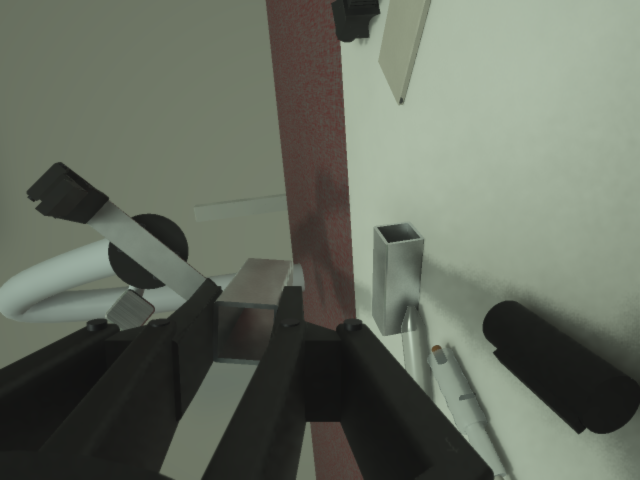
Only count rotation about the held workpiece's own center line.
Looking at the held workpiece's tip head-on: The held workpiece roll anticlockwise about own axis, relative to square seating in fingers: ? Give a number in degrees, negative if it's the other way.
+3.7
